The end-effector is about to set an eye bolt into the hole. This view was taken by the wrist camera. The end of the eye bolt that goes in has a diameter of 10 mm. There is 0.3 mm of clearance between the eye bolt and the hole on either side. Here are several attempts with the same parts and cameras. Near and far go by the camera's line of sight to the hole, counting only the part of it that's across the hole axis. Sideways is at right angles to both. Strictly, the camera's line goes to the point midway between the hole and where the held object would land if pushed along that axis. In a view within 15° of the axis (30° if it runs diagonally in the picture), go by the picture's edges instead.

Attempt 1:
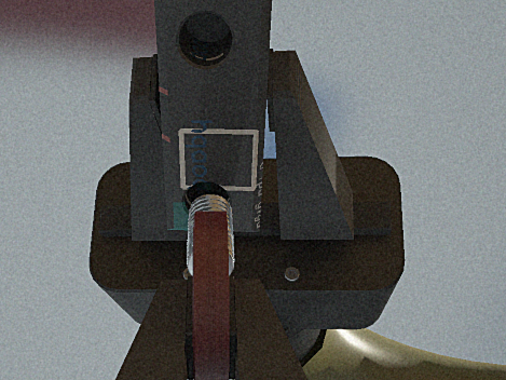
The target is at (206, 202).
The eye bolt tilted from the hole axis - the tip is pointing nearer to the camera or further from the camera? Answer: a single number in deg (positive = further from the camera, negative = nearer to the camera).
0
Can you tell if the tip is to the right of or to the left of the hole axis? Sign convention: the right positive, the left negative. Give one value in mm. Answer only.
1.0
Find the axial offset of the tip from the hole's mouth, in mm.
5.2

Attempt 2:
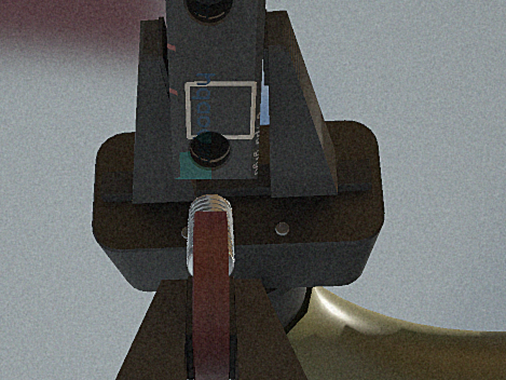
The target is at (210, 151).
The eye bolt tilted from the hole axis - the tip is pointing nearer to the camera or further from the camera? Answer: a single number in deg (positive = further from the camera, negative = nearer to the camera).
0
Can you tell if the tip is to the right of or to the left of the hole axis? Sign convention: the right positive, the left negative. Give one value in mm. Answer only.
0.0
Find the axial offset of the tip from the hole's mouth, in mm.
27.6

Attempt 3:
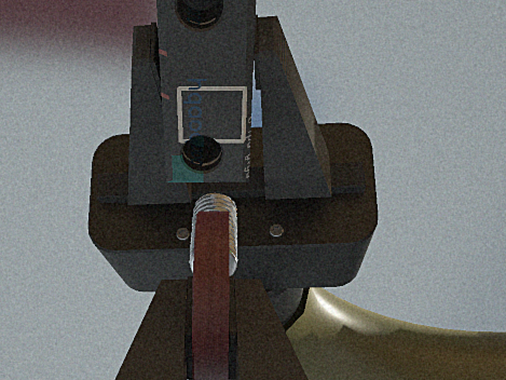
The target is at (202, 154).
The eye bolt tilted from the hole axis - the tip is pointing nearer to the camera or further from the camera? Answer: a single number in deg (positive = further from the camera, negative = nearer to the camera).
-1
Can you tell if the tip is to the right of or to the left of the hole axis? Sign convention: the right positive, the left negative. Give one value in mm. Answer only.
3.3
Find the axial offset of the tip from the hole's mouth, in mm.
28.8

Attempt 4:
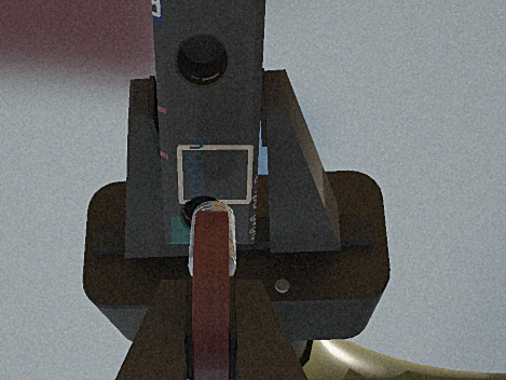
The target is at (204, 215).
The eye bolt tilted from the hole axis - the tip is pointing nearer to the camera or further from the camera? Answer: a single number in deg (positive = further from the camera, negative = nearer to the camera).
2
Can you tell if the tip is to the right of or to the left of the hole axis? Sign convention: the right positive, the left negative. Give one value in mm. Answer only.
2.1
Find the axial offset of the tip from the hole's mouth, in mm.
8.2

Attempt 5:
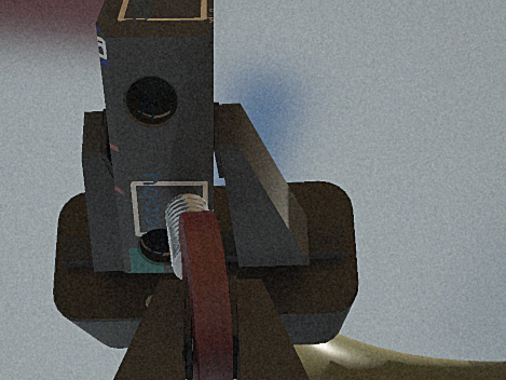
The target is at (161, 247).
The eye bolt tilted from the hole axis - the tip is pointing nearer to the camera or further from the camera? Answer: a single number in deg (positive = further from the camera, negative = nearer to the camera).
1
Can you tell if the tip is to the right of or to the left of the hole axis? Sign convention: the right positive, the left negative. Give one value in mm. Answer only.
5.3
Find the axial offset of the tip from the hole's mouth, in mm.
3.0

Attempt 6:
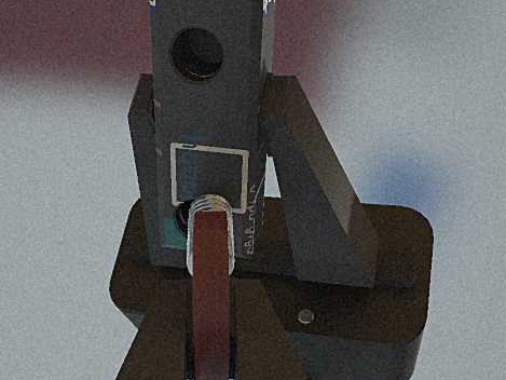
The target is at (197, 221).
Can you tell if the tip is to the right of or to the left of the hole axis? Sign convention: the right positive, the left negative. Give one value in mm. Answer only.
1.7
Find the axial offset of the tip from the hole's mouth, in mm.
1.3

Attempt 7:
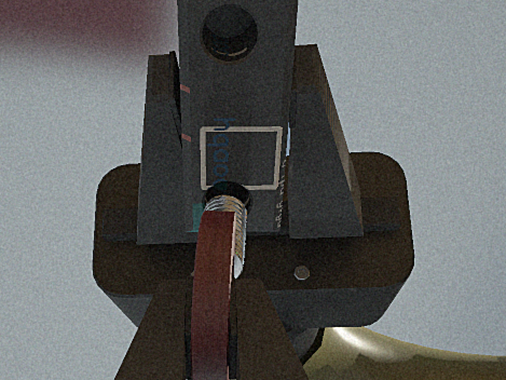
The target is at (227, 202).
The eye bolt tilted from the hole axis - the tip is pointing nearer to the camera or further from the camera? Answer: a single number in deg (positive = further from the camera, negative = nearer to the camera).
1
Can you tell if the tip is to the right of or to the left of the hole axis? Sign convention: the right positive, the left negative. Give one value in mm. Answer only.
-0.6
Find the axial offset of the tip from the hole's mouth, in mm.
1.8

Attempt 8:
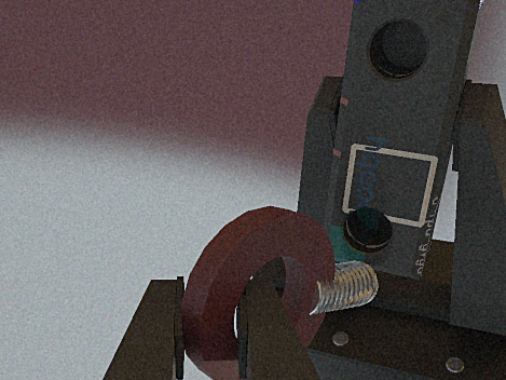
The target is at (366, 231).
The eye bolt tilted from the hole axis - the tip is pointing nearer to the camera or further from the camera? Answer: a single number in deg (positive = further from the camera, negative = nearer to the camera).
5
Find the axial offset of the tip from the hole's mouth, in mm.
3.9
